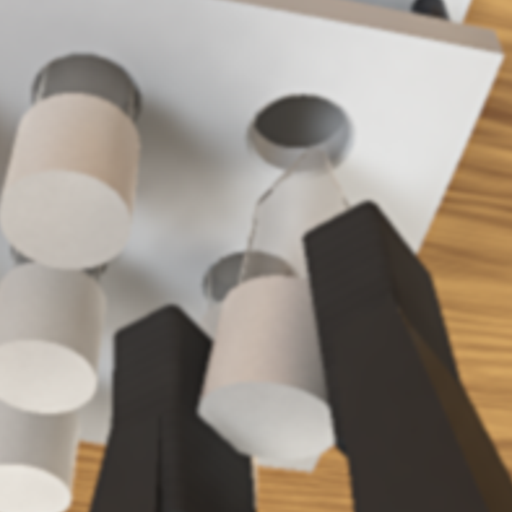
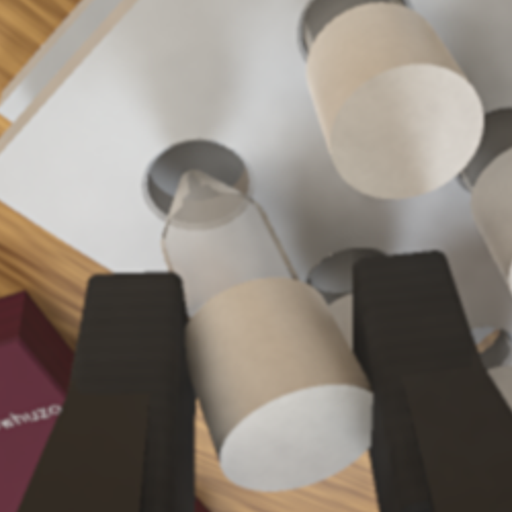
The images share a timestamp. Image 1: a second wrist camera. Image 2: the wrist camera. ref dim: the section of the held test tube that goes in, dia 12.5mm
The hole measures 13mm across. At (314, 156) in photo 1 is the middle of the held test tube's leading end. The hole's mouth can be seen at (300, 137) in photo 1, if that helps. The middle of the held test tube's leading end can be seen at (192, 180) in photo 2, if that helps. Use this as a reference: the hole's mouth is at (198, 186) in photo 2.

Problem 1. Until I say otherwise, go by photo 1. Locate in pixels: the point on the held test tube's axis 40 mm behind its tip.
(270, 413)

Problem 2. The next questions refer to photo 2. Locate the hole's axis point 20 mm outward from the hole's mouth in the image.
(208, 293)

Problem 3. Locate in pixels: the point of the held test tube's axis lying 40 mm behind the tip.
(299, 432)

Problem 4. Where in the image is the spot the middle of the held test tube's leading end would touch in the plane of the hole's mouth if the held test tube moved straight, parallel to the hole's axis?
(192, 171)

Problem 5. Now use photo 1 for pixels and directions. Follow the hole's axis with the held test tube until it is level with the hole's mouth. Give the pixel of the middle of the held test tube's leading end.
(313, 147)

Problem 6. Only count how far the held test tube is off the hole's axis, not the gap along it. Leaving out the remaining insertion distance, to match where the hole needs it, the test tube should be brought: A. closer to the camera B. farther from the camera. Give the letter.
A

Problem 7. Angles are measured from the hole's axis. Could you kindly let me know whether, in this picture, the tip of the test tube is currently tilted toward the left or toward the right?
The tip is tilted toward the right.

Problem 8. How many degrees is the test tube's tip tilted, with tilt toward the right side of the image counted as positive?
10.1°

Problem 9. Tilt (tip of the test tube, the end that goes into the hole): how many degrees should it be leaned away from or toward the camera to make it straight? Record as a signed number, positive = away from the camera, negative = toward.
3.3°

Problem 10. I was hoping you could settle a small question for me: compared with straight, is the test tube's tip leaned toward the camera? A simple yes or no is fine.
Yes

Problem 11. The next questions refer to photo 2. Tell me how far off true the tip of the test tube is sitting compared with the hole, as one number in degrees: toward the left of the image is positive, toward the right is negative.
10.5°

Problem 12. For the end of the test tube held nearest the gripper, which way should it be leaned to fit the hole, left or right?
left
